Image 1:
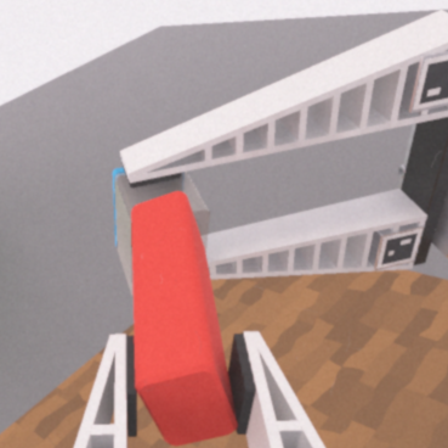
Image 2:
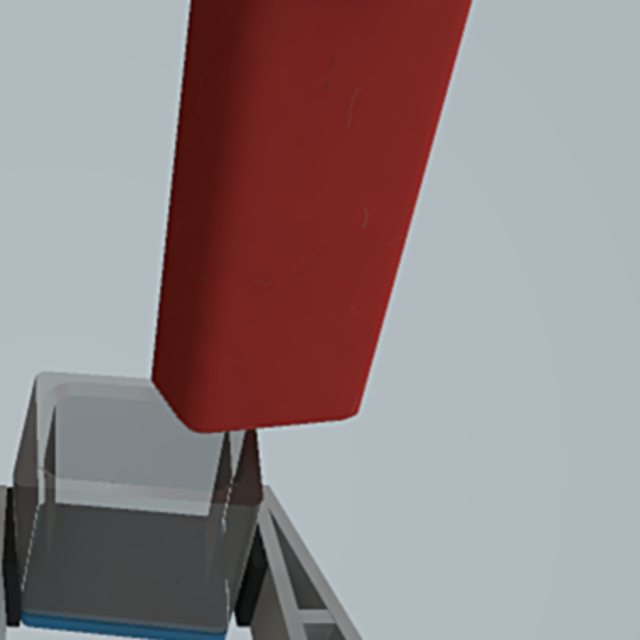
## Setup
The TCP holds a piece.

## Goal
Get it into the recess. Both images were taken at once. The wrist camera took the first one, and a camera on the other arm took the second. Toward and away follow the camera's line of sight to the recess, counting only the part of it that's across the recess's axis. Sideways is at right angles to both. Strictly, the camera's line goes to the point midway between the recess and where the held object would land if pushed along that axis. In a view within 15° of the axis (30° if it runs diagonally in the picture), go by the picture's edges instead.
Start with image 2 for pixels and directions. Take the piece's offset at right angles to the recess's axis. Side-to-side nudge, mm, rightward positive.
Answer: -13.8 mm
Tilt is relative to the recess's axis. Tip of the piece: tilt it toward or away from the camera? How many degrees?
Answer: Away, 11°
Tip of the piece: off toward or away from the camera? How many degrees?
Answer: Toward, 11°
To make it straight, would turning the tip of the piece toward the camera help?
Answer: No
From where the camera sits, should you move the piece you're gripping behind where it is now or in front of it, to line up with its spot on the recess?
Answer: In front
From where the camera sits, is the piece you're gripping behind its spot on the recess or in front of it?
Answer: Behind
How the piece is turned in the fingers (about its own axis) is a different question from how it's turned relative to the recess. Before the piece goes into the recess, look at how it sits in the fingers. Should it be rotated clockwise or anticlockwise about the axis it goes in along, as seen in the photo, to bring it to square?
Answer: It should be rotated clockwise.
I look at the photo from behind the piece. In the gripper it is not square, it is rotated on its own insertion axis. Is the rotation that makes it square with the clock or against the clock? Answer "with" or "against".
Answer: with
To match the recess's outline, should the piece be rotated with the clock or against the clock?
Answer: with
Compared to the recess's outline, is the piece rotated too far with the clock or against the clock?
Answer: against
